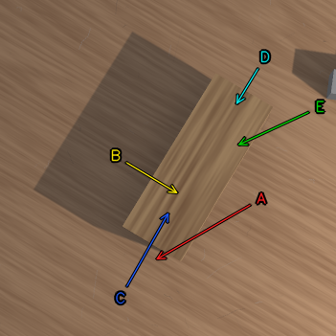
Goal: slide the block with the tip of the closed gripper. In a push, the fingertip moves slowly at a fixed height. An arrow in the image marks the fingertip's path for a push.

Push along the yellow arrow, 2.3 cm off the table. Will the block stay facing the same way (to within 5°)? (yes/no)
no
